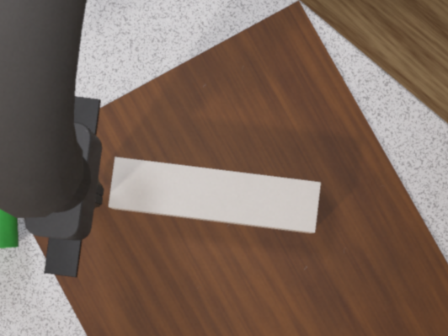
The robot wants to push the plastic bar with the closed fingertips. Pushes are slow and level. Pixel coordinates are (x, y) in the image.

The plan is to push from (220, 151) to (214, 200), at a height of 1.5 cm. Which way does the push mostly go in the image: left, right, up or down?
down

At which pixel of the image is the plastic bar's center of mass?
(214, 195)

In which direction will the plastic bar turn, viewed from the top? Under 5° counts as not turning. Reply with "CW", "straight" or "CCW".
straight
